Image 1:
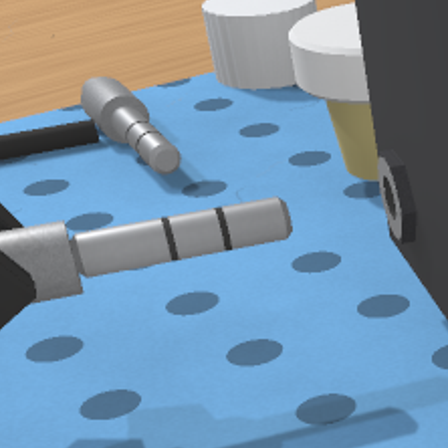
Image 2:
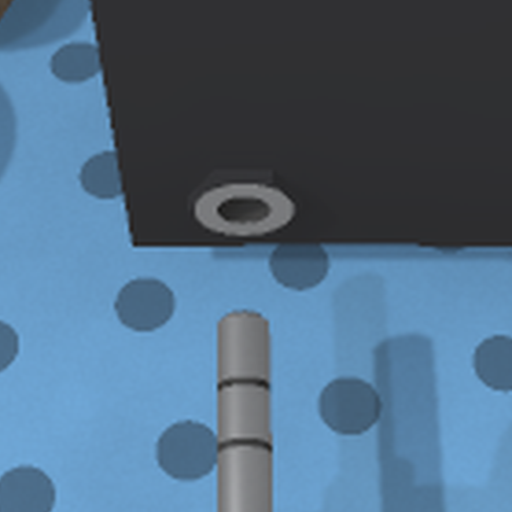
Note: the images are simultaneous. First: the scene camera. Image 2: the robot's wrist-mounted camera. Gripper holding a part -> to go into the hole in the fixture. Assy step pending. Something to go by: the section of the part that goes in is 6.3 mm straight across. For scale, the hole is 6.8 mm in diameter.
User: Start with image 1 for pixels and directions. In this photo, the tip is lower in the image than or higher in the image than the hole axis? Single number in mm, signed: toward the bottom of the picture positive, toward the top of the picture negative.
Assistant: -0.1
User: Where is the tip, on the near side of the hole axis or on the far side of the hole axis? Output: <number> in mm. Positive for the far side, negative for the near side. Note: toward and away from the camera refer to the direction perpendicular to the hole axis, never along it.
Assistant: 0.2
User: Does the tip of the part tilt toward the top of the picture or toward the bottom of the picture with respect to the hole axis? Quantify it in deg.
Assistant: 0°
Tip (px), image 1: (288, 216)
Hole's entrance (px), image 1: (389, 198)
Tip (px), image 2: (243, 318)
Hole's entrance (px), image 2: (244, 210)
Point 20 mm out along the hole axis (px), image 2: (245, 354)
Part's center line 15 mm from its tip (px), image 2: (244, 435)
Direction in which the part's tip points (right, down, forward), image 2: [-0.02, -0.94, 0.34]
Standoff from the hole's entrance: 15.2 mm
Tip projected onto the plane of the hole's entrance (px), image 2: (242, 210)
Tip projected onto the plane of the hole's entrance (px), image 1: (389, 197)
